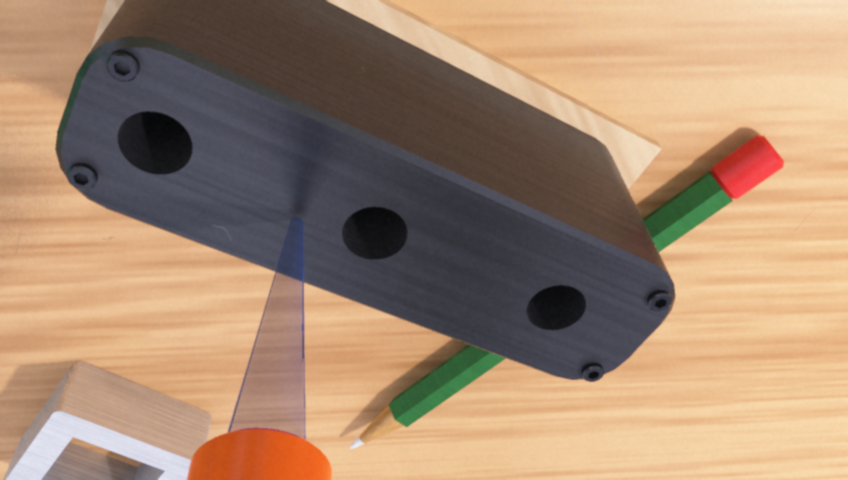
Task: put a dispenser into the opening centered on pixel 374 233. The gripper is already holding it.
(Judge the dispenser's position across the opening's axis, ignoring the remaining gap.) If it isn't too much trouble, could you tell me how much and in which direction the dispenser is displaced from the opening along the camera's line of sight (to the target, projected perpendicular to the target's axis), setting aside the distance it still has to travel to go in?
2.7 mm toward the camera

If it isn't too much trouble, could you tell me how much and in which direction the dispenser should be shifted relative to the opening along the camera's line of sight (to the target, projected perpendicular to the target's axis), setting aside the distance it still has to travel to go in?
2.7 mm away from the camera

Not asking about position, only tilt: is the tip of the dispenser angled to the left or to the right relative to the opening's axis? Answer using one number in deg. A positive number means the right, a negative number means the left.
1

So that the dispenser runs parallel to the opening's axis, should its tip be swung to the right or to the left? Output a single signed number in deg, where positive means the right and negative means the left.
-1

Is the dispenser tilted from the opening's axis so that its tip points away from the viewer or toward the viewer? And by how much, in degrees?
3 degrees toward

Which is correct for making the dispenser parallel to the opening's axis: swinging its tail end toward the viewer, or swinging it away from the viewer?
Toward

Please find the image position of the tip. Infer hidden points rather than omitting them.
[296, 222]

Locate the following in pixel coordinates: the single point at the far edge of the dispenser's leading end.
[296, 226]

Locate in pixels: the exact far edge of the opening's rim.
[372, 259]

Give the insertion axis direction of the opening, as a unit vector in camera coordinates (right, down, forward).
[-0.07, -0.59, 0.80]

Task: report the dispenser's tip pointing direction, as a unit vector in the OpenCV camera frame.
[-0.04, -0.64, 0.77]

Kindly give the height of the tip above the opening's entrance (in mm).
1.6

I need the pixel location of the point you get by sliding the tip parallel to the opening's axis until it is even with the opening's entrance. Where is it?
[297, 216]

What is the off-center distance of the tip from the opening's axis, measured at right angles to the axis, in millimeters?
13.0
